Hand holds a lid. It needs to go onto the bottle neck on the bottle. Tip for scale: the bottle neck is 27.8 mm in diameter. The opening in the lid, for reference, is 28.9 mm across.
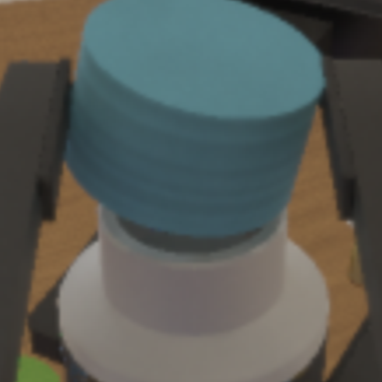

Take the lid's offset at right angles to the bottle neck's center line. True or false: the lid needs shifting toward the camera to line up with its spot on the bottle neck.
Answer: True
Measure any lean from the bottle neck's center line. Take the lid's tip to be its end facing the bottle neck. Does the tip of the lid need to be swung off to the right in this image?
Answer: Yes.
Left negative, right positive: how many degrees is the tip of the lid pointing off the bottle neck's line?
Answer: -12°
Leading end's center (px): (178, 164)
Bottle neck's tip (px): (192, 205)
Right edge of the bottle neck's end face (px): (283, 203)
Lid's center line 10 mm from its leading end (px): (192, 107)
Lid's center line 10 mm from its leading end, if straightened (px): (177, 106)
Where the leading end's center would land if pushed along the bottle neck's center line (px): (179, 195)
